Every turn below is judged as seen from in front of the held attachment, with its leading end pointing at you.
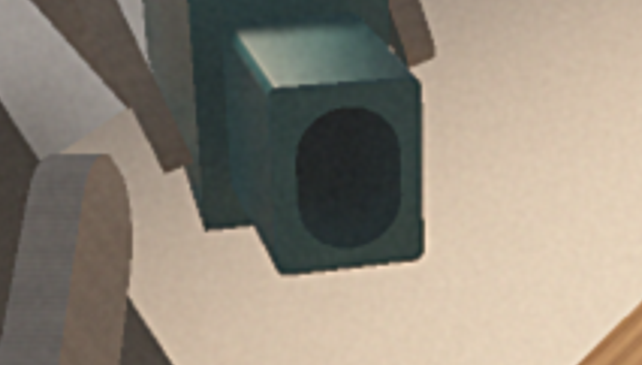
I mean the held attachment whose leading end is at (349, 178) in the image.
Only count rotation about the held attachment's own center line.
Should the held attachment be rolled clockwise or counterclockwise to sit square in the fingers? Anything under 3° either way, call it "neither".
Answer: Counterclockwise
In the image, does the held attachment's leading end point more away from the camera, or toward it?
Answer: Toward
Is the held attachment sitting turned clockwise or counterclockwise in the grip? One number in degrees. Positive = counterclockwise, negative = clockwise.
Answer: -20
